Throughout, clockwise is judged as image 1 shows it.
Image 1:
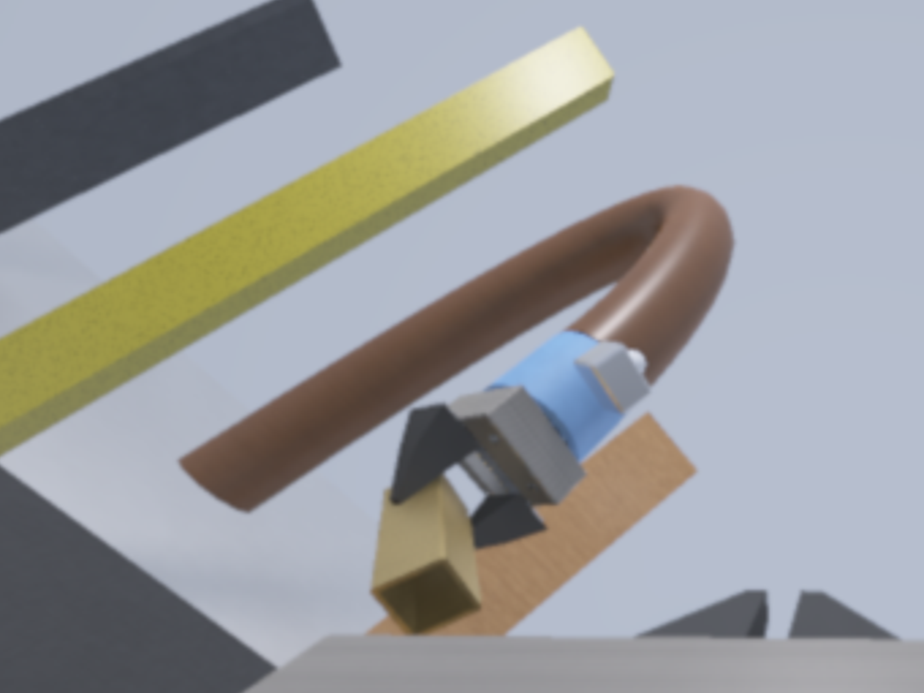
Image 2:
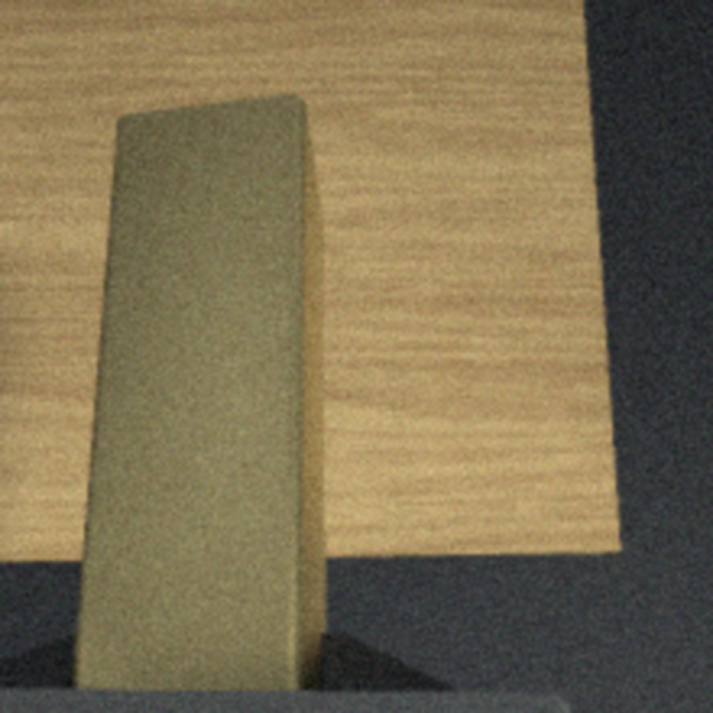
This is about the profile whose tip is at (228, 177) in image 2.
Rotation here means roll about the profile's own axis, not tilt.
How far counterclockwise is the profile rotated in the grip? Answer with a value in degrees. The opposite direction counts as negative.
-8
